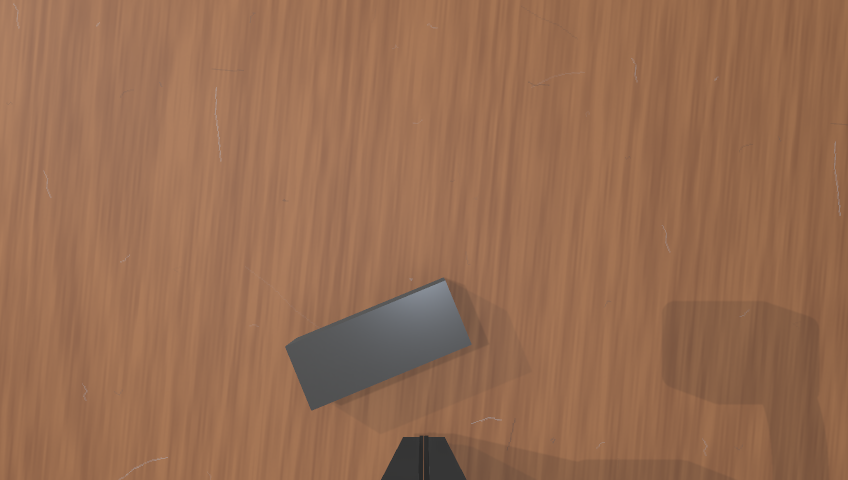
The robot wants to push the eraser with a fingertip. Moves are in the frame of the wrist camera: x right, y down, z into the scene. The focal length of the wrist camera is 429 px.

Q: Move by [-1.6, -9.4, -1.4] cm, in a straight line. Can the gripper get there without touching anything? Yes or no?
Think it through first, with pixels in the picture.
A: Path of the gripper's tip: [423, 444] to [367, 141]
Height above the table: 0.4 cm to 1.9 cm
After 2.1 cm, a finger hits the eraser at [389, 378].
Answer: No

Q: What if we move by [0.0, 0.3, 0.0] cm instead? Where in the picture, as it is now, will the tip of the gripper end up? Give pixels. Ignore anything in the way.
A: [423, 453]
